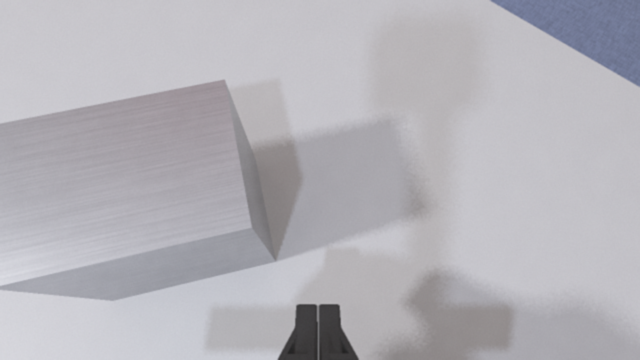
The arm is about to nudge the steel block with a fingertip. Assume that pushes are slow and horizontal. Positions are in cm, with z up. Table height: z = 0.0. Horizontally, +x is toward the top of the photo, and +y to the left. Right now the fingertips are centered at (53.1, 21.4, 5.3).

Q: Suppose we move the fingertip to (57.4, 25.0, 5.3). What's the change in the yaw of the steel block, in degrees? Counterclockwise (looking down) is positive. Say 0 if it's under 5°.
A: 22
